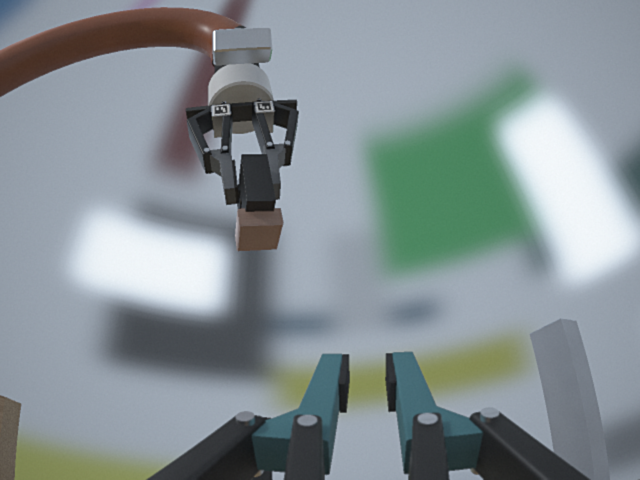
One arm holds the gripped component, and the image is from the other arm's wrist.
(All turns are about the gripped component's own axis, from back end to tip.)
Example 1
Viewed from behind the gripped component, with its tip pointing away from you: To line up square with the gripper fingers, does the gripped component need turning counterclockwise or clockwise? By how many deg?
clockwise, 6.8°

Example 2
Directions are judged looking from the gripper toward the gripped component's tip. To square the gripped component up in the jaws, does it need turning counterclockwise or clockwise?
clockwise
